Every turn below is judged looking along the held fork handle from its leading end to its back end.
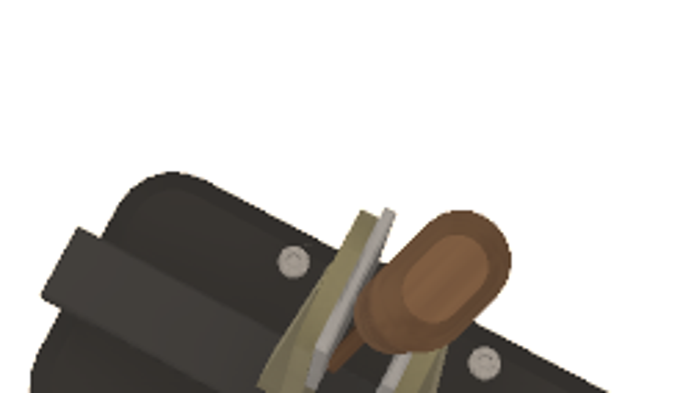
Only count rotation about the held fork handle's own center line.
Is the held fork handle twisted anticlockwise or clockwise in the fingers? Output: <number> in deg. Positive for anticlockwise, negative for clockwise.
-18.9
